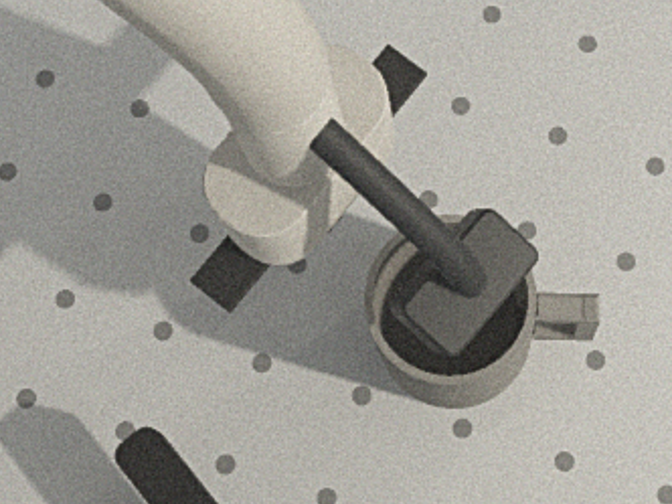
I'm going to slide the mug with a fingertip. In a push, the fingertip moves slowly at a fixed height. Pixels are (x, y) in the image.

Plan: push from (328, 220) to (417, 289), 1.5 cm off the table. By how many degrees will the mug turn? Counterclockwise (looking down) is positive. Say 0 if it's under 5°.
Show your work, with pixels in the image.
In the image, it goes mostly right.
The center of mass is at (466, 318). Projected to the push's height, it's at (467, 326).
The push's line passes through the center of mass.
Pushing right, through the center of mass, slides it with almost no turn.
Answer: 0
